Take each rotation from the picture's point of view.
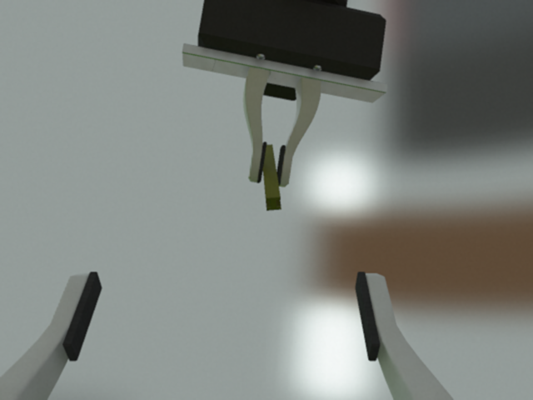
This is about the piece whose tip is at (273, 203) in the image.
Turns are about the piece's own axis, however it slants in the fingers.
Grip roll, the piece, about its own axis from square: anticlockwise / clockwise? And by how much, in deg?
16° anticlockwise
